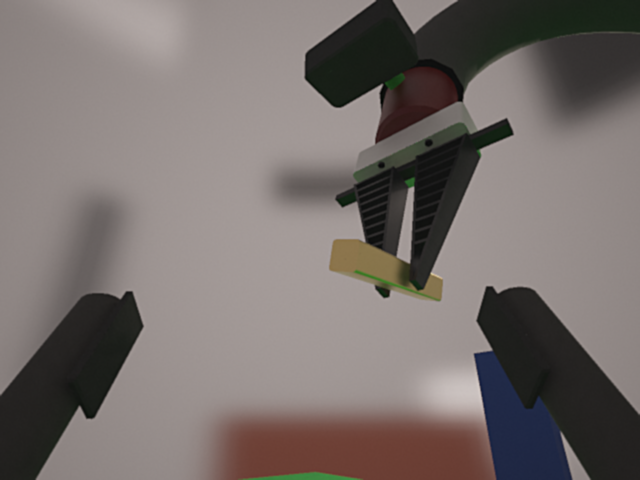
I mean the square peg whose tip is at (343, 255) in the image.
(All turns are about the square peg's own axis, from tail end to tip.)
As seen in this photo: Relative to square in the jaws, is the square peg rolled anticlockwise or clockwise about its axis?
clockwise

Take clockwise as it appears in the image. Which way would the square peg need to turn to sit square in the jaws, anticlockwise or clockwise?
anticlockwise
